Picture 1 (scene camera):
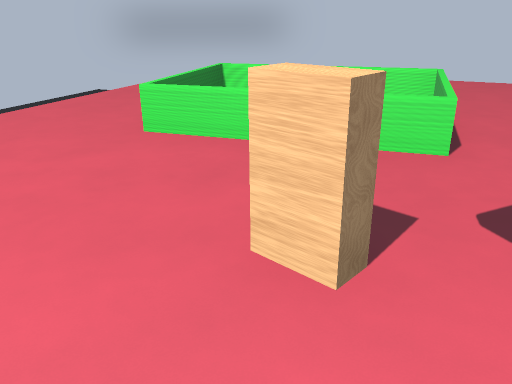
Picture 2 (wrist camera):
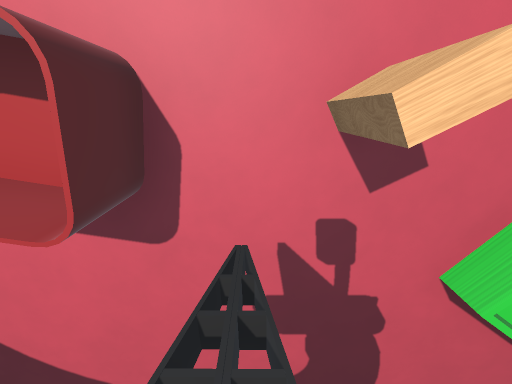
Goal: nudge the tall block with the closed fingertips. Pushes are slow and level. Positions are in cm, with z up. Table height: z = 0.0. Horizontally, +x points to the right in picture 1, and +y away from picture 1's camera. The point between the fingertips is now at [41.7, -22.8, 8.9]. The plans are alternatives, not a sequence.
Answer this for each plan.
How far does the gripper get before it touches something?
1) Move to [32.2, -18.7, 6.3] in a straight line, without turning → About 9.2 cm
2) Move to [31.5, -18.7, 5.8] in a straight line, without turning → About 9.4 cm
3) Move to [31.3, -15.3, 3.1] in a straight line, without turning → About 9.4 cm
